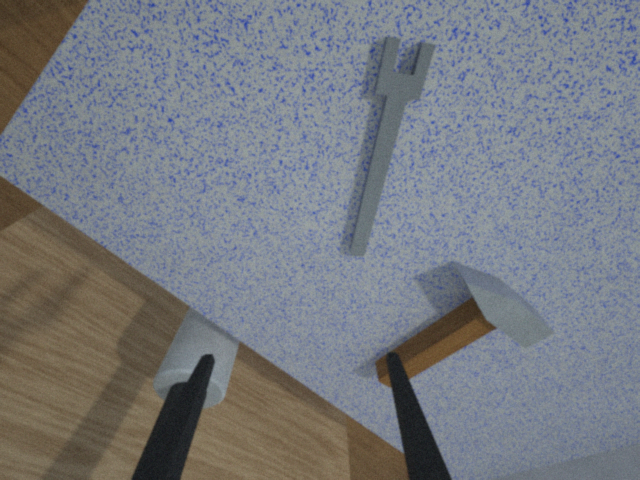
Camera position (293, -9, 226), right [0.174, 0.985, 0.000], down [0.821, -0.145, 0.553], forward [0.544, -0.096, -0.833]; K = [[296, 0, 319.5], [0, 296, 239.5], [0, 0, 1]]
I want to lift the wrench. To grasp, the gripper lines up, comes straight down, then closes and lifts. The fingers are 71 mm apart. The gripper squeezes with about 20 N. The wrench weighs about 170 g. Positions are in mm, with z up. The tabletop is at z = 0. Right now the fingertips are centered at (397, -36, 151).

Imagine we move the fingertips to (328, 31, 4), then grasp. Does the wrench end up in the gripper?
Yes
